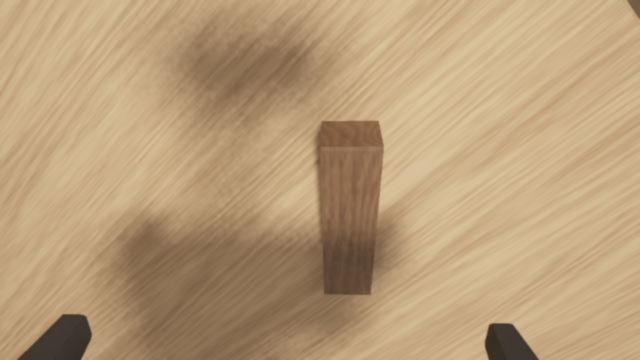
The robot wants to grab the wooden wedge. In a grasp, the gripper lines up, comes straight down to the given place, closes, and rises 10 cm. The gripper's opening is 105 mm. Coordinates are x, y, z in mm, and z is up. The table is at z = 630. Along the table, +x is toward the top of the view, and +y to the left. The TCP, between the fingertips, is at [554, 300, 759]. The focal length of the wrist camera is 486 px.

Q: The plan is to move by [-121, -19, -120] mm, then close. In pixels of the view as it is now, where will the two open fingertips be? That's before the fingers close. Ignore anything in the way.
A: [254, 316] and [428, 320]

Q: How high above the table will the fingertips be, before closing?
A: 10 mm

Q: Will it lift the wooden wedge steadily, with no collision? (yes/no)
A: no
